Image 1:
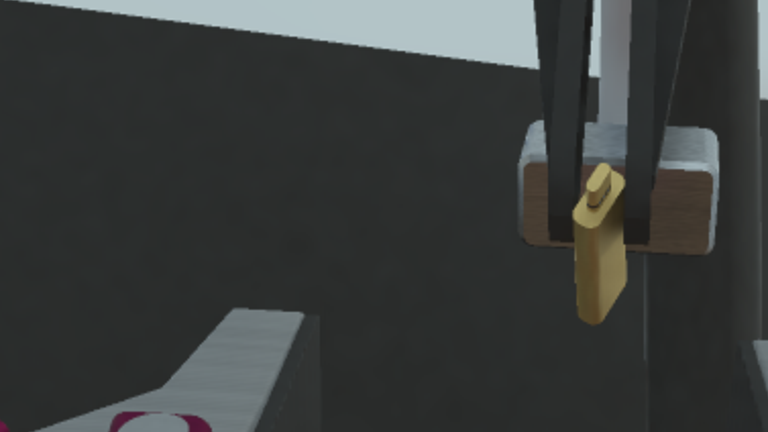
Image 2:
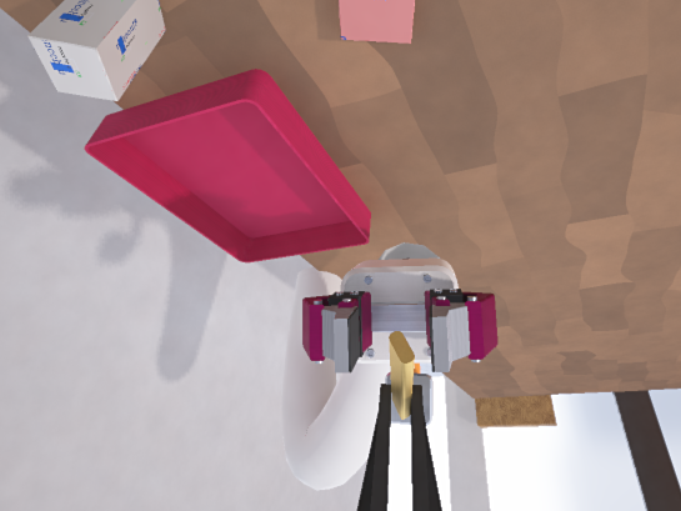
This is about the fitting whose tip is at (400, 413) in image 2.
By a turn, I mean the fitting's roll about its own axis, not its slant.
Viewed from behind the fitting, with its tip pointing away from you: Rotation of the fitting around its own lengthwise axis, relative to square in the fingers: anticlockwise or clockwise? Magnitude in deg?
28° anticlockwise

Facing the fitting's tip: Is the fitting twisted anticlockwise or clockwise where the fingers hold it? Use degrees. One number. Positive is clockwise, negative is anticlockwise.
28

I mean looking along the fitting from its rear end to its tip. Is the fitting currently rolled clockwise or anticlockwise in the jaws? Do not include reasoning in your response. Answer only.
anticlockwise

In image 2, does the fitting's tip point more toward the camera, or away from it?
away

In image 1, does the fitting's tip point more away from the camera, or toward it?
toward
